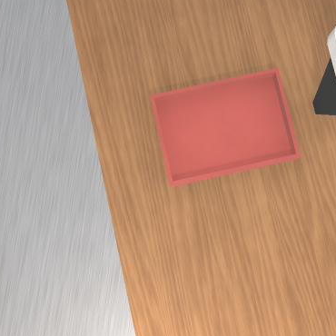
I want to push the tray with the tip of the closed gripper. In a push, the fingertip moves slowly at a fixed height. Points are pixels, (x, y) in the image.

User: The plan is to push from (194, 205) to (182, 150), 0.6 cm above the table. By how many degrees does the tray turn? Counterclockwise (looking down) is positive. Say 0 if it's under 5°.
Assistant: -24
